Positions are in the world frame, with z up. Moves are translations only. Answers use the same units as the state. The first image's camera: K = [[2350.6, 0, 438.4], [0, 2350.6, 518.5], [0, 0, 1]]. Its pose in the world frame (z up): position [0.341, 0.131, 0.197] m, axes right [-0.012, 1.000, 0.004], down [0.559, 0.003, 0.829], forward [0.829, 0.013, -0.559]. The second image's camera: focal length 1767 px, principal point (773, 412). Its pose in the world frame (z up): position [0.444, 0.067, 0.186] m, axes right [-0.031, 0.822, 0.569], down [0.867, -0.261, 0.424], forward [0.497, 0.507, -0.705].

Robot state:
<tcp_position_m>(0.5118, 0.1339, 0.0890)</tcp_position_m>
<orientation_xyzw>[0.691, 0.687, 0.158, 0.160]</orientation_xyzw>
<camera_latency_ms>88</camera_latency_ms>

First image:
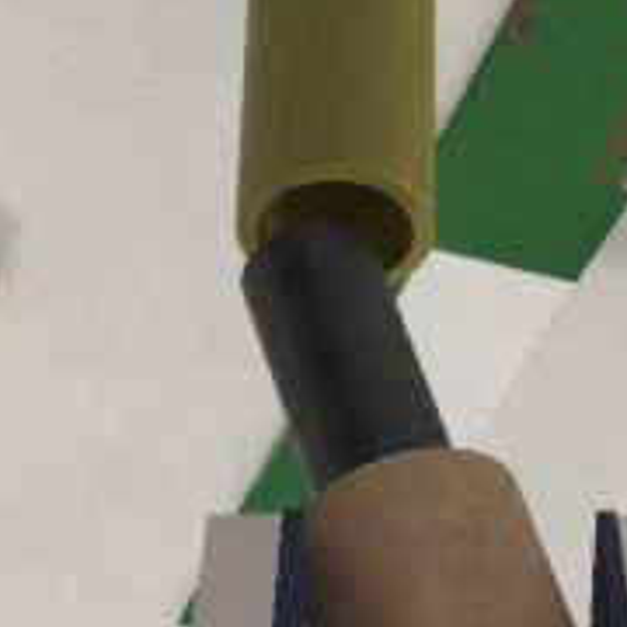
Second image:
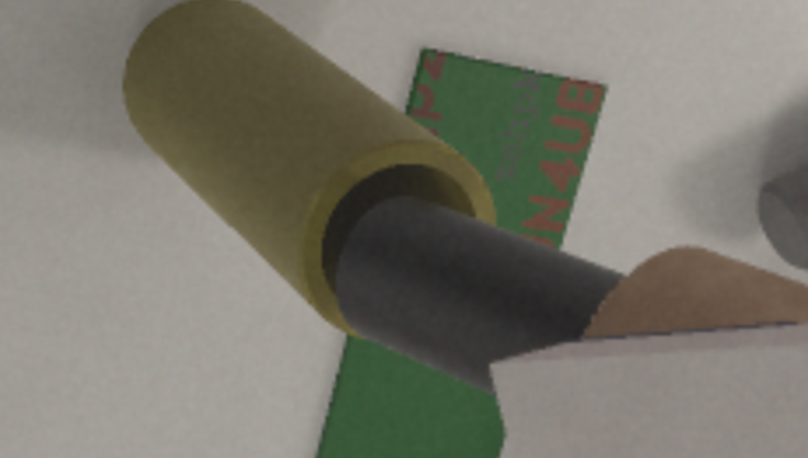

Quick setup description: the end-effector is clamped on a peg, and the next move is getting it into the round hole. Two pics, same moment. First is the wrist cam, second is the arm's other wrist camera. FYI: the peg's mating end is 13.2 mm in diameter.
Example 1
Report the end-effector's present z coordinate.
0.0890 m

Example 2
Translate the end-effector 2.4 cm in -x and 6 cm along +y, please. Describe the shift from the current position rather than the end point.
(-0.0240, 0.0600, 0.0000)

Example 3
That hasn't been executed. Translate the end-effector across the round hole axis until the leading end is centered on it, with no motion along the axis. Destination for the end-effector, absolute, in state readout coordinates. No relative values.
(0.5116, 0.1366, 0.0890)
